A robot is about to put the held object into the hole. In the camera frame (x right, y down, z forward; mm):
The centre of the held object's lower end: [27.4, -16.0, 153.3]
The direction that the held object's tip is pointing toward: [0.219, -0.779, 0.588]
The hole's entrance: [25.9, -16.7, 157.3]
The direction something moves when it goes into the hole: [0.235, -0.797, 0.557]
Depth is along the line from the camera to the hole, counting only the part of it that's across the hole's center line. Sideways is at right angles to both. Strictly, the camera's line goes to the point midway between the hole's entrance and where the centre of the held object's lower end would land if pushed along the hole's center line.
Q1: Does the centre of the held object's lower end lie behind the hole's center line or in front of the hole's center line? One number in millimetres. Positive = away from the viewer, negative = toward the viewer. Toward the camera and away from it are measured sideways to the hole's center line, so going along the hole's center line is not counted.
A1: -3
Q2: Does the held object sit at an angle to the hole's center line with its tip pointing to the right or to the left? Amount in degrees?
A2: Left, 1°
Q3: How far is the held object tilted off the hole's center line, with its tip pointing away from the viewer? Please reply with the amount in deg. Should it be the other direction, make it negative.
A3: 2
